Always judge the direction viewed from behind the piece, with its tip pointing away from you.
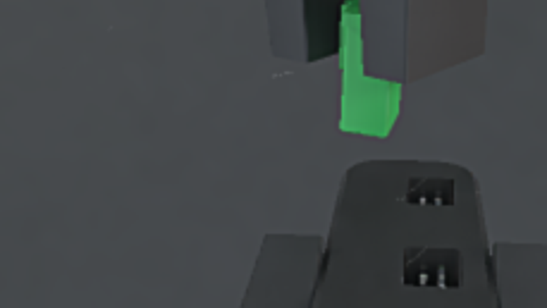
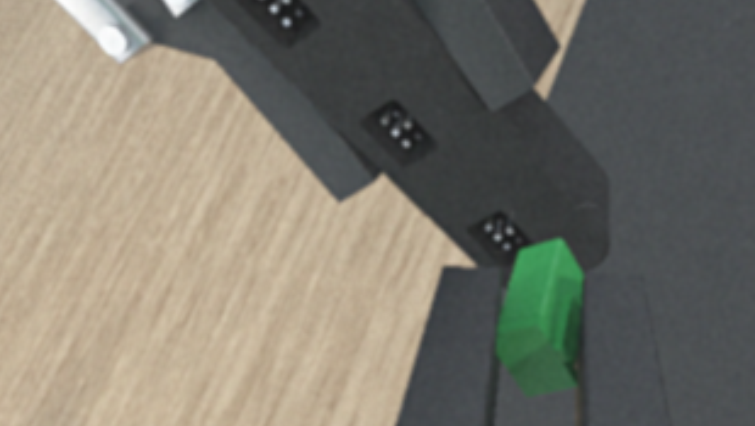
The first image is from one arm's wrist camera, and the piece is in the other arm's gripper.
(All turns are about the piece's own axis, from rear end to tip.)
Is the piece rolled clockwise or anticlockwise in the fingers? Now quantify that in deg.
29° anticlockwise
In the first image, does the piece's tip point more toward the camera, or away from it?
away
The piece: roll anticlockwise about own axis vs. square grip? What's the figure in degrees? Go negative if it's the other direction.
29
